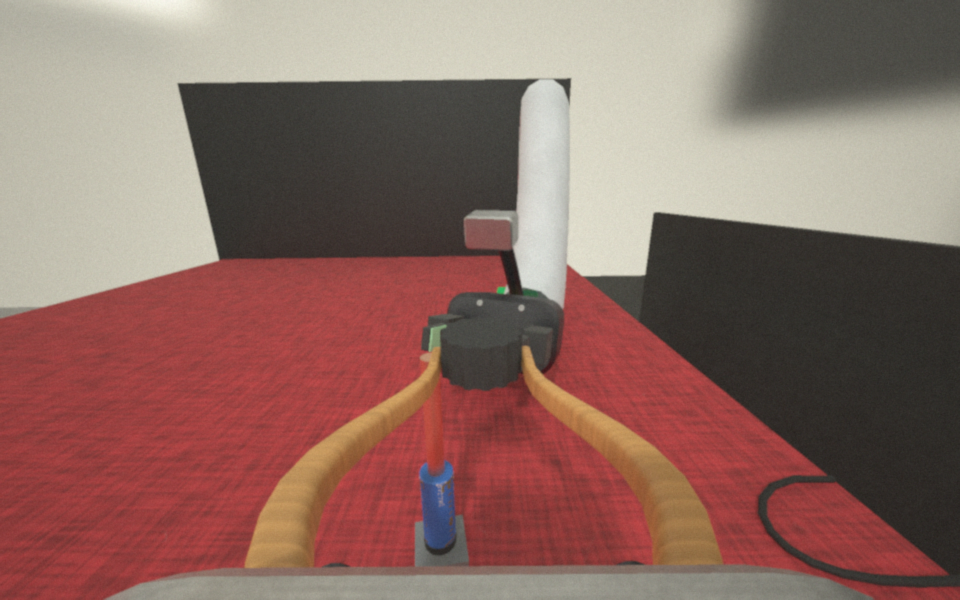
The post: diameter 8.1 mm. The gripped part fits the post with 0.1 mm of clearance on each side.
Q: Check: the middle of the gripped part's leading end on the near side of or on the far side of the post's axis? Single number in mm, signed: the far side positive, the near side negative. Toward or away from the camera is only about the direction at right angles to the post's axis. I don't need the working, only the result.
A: -13.5

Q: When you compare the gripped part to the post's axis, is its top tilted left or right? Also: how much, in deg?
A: Right, 0.1°

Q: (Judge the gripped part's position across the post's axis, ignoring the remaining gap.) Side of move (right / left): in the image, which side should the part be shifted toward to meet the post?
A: Left

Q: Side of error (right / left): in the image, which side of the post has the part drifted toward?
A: Right

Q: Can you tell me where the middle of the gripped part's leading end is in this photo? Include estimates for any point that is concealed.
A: [481, 369]

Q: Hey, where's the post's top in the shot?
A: [429, 357]

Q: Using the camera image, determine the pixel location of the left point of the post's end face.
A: [419, 357]

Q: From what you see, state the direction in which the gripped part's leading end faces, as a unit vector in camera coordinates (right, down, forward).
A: [0.01, 0.96, 0.30]

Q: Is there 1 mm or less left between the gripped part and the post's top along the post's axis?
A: Yes

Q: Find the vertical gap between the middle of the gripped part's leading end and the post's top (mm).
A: 0.2 mm

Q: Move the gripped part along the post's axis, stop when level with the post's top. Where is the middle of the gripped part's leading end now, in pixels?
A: [481, 369]
